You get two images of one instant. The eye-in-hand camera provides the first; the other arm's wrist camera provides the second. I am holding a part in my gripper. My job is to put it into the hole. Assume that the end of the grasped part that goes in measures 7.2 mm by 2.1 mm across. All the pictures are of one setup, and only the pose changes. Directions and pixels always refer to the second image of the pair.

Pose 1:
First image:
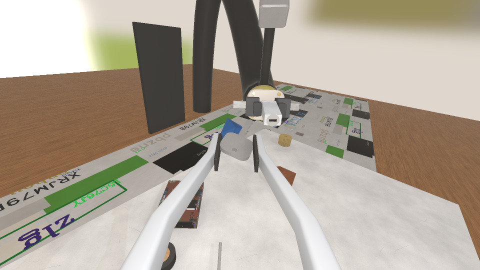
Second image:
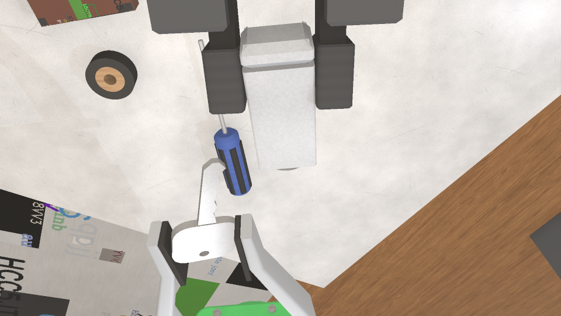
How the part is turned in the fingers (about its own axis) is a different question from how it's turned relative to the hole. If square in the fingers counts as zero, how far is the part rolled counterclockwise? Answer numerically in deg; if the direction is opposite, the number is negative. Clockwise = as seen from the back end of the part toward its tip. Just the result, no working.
-16
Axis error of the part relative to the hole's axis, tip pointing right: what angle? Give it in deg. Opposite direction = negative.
16
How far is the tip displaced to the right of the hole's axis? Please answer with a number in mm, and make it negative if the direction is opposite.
-22.0
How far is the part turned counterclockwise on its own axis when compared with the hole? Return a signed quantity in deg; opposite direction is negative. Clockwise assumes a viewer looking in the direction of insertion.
-16
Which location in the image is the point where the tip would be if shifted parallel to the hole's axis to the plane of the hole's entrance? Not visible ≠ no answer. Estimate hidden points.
(214, 159)
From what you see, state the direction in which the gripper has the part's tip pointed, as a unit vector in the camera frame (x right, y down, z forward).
[0.21, -0.69, -0.69]

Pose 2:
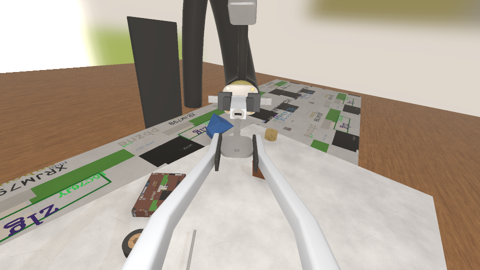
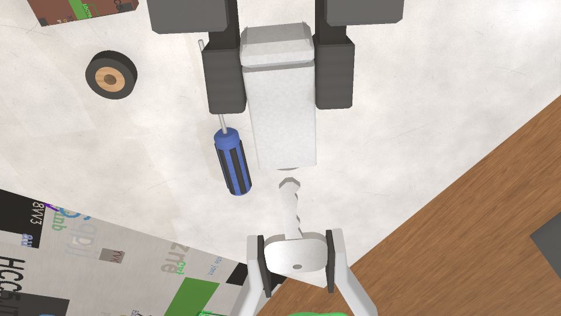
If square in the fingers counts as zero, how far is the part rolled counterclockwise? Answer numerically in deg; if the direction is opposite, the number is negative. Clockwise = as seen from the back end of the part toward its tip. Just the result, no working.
0
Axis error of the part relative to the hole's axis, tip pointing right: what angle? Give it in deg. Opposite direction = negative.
0
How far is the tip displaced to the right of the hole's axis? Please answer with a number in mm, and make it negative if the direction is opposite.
0.0
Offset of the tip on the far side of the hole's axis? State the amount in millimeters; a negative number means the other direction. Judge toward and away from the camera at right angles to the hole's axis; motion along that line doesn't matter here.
0.0
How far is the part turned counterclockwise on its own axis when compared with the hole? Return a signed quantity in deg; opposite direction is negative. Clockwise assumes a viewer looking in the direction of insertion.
0
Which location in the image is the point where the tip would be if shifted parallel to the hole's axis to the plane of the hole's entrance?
(286, 154)
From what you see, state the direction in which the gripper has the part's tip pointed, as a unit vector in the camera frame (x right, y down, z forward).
[-0.08, -0.71, -0.70]

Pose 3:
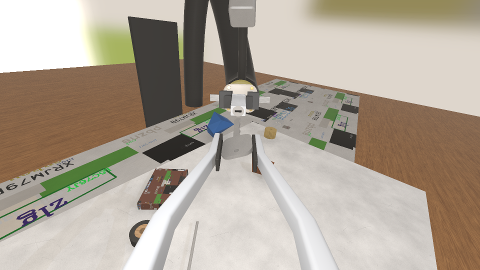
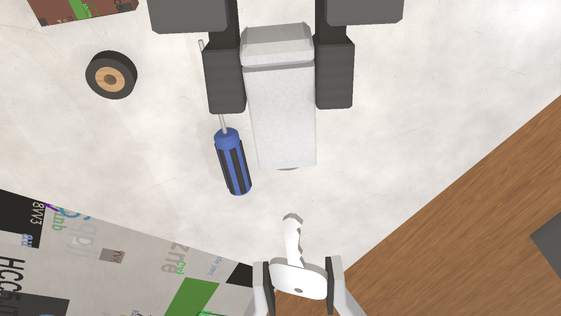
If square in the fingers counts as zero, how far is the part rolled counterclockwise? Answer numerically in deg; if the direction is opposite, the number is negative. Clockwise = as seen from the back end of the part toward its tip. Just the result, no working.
19
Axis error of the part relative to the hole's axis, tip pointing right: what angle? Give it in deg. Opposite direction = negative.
0
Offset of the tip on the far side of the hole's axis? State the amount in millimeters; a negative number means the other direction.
-3.8
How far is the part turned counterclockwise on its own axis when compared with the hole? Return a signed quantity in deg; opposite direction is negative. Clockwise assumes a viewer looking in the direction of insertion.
19
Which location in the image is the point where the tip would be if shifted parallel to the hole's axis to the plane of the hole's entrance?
(287, 163)
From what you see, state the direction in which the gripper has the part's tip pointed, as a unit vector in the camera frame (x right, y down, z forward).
[-0.08, -0.70, -0.71]

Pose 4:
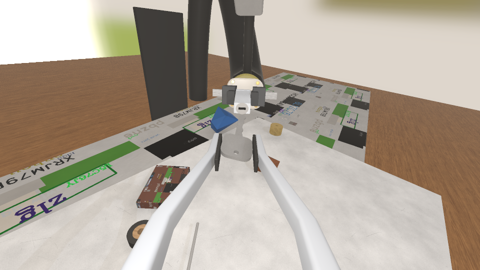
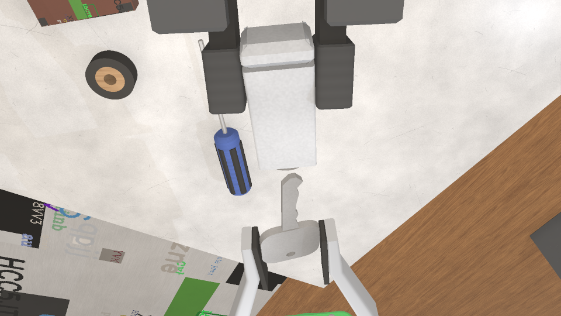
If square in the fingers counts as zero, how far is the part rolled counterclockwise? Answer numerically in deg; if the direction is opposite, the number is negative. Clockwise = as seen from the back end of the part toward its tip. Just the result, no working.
-11
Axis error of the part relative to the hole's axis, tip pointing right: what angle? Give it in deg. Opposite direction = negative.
4
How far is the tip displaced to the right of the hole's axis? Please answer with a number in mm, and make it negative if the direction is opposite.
1.2
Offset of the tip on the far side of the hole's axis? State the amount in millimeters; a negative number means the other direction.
1.9
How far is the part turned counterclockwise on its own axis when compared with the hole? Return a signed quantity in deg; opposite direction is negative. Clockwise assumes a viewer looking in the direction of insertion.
-12
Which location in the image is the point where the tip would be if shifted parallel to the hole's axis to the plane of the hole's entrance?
(290, 150)
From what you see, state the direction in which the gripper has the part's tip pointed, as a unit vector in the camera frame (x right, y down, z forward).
[0.00, -0.65, -0.76]

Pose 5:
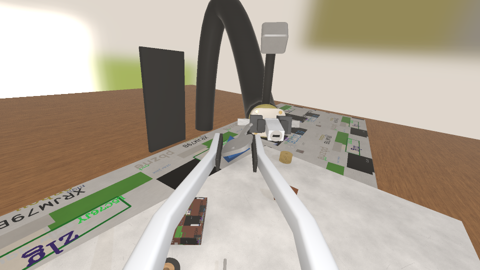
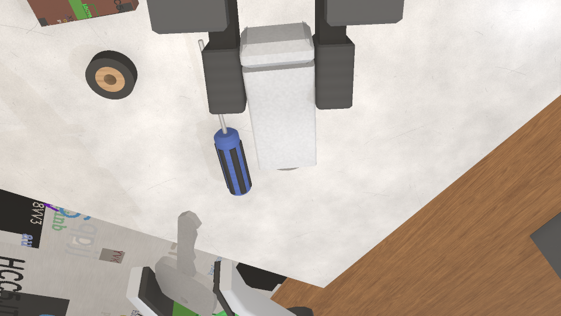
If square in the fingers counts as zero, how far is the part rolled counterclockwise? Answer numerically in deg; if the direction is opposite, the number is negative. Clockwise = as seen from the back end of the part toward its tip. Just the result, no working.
27
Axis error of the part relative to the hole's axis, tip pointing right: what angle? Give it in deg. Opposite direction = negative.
15
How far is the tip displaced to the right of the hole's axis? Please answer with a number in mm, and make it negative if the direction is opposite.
-31.8
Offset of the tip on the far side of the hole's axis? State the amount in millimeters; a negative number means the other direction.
-9.1
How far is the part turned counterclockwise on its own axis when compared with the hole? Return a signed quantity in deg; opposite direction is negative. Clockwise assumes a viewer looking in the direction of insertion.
27
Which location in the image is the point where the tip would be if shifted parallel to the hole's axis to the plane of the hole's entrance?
(185, 201)
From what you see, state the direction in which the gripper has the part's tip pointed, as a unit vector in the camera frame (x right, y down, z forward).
[0.19, -0.70, -0.69]
